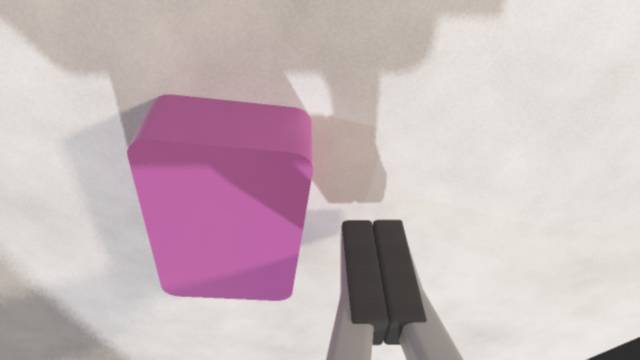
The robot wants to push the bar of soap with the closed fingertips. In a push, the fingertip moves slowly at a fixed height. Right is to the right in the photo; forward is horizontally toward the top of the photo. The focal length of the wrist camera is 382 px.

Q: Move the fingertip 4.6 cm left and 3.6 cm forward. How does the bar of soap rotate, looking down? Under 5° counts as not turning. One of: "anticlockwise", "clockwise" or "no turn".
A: anticlockwise

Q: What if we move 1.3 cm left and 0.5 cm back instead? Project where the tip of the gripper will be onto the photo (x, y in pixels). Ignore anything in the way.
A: [334, 242]
